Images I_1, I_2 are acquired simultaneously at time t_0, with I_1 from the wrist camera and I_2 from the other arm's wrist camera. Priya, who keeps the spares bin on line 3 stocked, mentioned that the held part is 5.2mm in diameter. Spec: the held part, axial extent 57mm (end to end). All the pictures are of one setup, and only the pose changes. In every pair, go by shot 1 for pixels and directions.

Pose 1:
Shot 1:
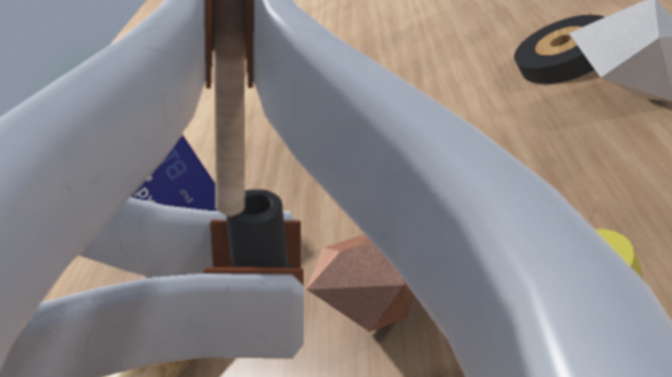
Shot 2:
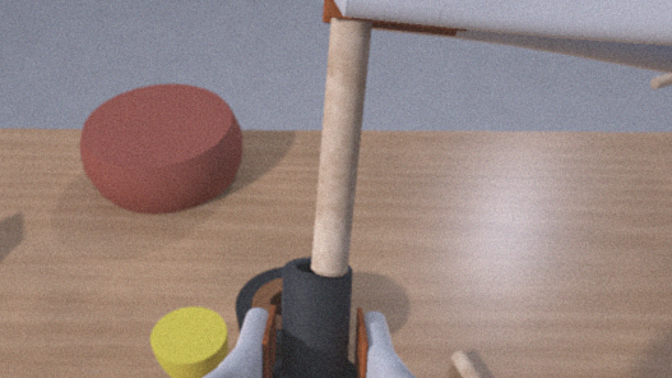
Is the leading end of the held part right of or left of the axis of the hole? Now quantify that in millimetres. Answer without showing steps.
Left, 4.3 mm

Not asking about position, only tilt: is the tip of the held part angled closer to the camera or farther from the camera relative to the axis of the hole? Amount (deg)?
Farther, 4°

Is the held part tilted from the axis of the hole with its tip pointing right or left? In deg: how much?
Left, 5°

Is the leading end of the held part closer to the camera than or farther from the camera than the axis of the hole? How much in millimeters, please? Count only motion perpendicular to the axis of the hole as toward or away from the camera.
Closer, 1.2 mm

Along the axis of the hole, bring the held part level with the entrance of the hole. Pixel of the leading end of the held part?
(230, 210)

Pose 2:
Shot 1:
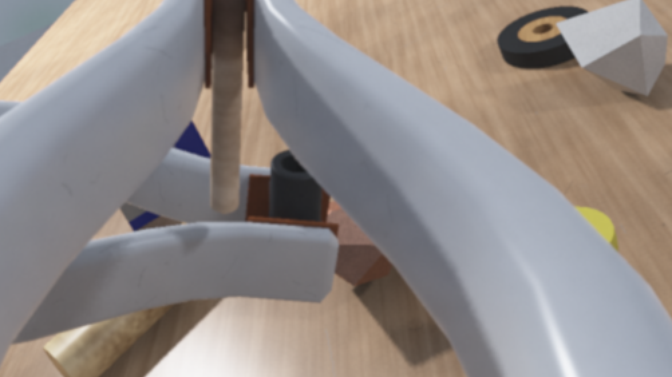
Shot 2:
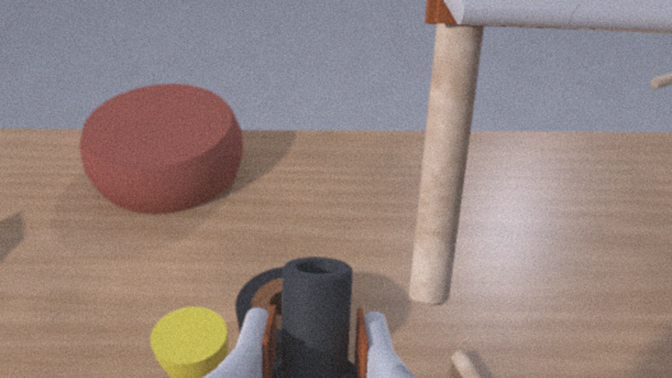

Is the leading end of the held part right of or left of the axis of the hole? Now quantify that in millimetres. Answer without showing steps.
Left, 13.5 mm

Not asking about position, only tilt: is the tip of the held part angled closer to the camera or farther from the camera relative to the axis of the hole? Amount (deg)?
Farther, 1°

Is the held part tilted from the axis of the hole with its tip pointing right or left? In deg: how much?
Left, 2°

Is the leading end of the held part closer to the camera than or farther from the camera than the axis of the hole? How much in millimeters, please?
Closer, 14.6 mm

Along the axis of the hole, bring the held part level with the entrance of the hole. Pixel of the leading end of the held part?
(224, 207)

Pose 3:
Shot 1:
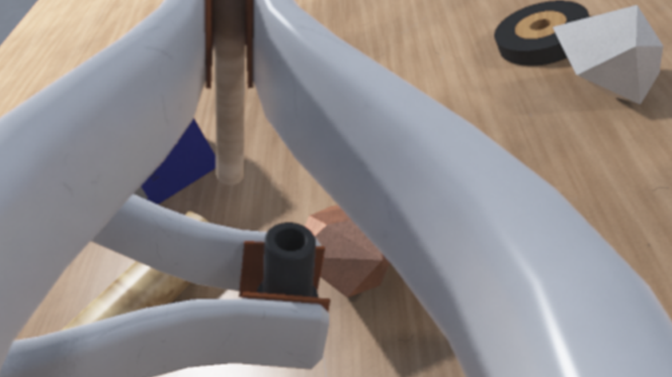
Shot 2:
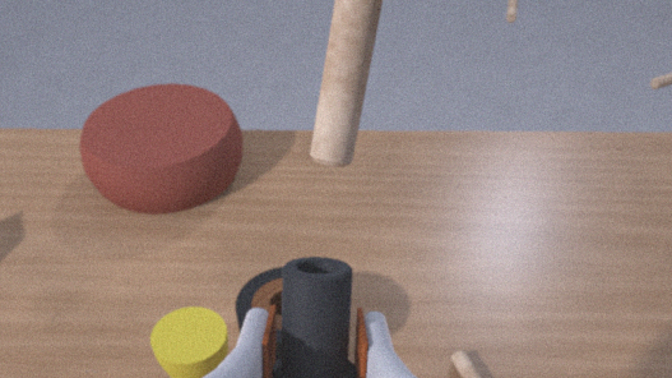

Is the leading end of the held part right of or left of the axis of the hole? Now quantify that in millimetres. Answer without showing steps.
Left, 12.0 mm

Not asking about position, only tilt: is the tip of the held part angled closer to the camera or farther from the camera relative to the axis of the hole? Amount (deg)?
Farther, 8°

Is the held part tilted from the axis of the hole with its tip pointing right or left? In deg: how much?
0°

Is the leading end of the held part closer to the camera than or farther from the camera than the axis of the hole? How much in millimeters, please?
Closer, 1.3 mm

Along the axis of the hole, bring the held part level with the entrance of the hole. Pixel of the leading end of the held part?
(230, 241)

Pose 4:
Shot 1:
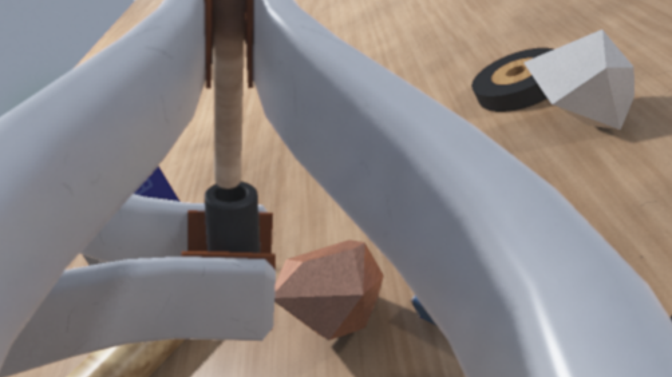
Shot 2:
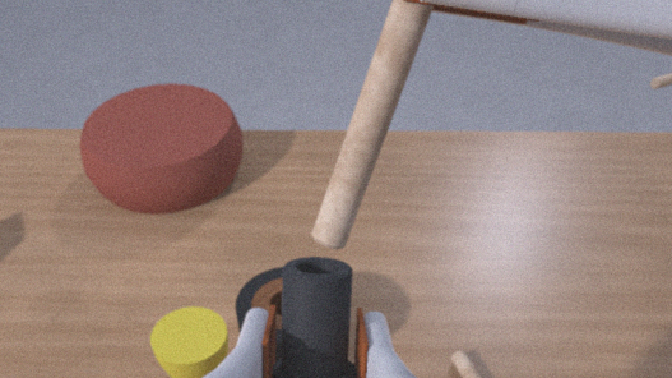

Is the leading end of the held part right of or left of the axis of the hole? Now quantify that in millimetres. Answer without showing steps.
Left, 0.5 mm

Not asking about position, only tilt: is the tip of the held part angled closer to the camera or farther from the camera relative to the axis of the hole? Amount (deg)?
Farther, 18°

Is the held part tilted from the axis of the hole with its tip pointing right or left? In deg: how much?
Left, 3°

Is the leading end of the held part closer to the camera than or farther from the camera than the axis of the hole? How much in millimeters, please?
Closer, 1.3 mm

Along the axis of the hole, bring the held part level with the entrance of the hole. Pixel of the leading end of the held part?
(228, 196)

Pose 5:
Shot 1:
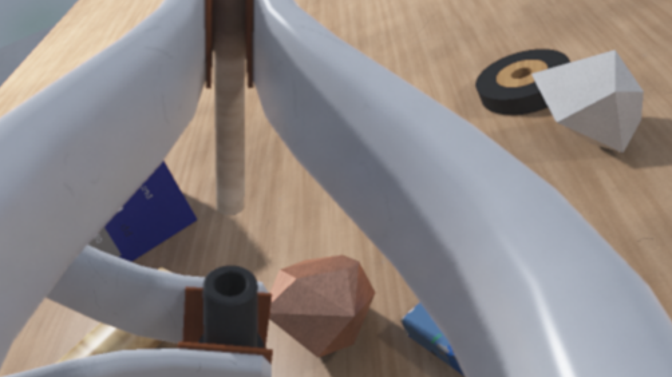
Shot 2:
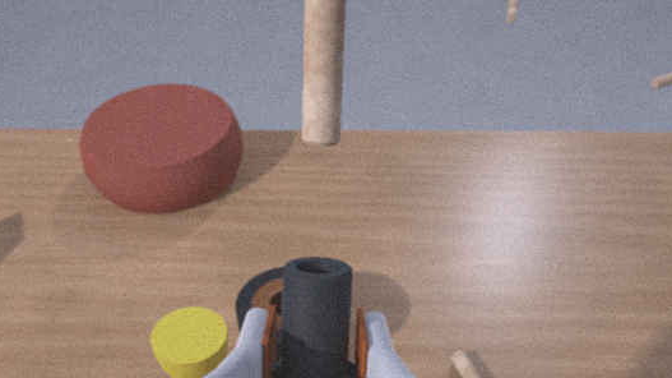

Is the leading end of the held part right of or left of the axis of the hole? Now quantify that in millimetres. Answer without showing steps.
0.0 mm

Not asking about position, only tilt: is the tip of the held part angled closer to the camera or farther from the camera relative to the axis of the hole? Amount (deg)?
0°

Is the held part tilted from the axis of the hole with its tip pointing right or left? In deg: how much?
0°

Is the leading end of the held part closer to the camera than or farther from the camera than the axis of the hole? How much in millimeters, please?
0.0 mm

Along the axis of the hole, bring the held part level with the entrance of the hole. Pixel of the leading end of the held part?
(230, 283)
